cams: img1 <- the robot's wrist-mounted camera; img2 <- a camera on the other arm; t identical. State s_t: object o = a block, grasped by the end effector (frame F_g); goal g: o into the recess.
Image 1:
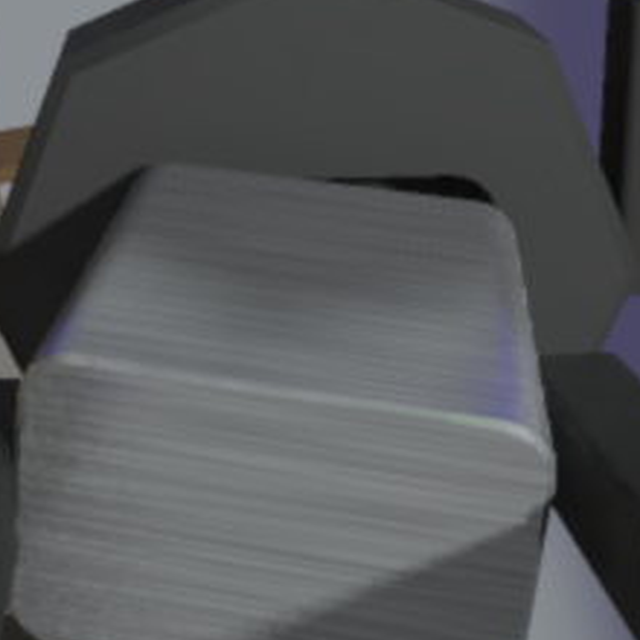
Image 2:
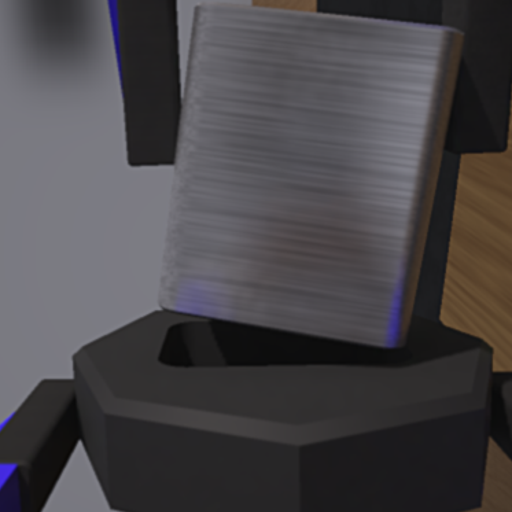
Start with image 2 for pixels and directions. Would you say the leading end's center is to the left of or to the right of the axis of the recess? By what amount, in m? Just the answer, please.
0.0001 m right
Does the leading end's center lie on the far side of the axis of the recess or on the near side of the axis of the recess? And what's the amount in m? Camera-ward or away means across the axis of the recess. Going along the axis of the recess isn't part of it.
0.0032 m to the near side
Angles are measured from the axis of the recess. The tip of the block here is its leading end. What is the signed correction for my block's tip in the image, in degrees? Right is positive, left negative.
9.6°
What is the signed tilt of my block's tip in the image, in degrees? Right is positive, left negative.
-9.6°
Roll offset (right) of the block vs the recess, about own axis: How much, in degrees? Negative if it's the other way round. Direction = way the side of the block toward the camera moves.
-6.3
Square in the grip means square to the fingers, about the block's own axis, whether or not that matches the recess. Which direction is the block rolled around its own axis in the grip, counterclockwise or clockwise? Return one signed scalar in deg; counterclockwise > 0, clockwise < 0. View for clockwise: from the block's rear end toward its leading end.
-7.5
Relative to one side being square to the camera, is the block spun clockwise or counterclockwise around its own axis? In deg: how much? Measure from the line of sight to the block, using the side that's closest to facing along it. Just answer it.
0.2 degrees clockwise
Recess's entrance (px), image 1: (304, 298)
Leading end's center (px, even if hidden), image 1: (310, 294)
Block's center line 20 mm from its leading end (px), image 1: (295, 374)
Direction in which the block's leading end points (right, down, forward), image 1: [0.20, -0.28, 0.94]
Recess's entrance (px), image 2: (280, 339)
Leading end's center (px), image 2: (280, 312)
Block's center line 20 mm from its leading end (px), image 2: (297, 203)
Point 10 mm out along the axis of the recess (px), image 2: (279, 287)
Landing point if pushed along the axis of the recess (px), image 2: (280, 345)
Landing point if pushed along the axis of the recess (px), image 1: (304, 273)
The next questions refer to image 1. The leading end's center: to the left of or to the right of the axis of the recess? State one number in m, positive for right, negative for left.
0.0008
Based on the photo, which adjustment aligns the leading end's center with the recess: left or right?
Left
